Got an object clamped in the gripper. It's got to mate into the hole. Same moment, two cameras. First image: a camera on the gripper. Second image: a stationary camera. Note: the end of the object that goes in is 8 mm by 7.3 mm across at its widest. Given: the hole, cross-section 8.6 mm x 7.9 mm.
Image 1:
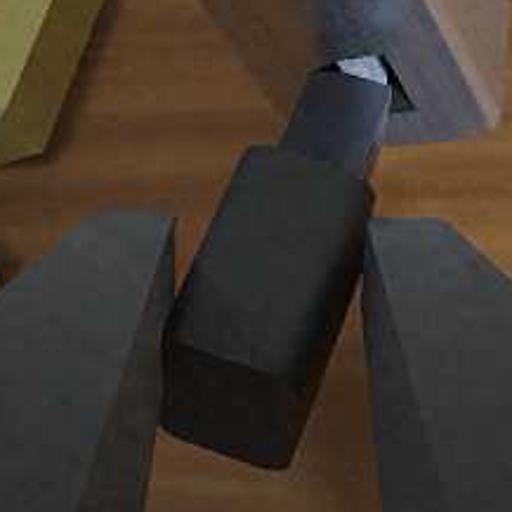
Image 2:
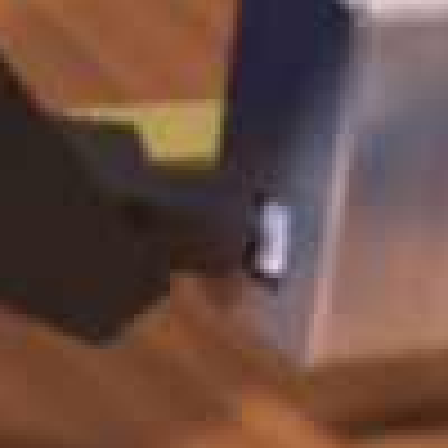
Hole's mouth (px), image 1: [359, 88]
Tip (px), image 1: [349, 102]
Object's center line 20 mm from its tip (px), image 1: [274, 284]
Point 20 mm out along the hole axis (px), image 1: [331, 285]
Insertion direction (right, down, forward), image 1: [0.15, -0.75, 0.64]
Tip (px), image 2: [237, 222]
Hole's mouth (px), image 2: [260, 237]
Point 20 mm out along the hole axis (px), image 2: [74, 259]
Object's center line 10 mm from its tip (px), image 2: [140, 212]
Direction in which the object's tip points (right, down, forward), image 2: [0.96, 0.07, 0.28]
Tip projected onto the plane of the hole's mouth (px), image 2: [263, 218]
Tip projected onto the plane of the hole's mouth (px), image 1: [352, 76]
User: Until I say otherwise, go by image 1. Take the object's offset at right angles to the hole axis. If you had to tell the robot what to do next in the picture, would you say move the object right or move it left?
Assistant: I'd say move it right.
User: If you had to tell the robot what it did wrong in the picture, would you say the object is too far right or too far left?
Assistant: I'd say it's too far left.
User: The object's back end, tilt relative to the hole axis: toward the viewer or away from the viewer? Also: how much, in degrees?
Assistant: 4 degrees toward
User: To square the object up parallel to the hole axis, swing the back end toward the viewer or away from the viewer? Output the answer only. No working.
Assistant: Away
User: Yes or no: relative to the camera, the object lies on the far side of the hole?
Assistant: No
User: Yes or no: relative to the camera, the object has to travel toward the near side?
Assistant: No
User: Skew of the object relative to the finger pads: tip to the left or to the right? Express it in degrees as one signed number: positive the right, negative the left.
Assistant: 18
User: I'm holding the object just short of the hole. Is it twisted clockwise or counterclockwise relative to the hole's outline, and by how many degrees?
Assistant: Clockwise, 25 degrees.
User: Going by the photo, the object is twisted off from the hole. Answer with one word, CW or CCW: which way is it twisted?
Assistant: CW
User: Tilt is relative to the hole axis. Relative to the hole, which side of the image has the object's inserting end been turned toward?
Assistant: Right
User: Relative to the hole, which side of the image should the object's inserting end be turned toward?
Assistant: Left
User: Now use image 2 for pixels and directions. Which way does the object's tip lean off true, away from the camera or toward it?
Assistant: Toward
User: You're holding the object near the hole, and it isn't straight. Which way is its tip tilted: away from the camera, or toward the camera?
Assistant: toward
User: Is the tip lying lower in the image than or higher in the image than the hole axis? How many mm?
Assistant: 2 mm higher
